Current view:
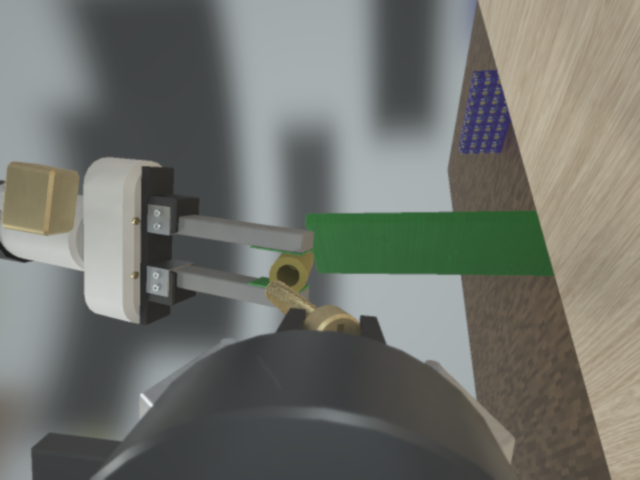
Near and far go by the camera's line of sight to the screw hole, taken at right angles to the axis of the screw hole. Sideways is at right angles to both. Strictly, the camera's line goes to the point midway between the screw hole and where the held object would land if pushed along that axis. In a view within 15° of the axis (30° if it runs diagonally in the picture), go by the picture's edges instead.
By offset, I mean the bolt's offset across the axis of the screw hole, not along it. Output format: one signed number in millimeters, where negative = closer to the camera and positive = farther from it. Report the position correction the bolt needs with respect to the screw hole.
-9.3

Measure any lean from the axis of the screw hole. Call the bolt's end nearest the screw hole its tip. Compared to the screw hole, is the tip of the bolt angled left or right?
Left.

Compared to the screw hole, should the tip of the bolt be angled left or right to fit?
Right.

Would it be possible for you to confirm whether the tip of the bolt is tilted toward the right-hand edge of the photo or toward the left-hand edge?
It is tilted toward the left-hand edge.

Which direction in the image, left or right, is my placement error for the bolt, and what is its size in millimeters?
Left, 1.8 mm
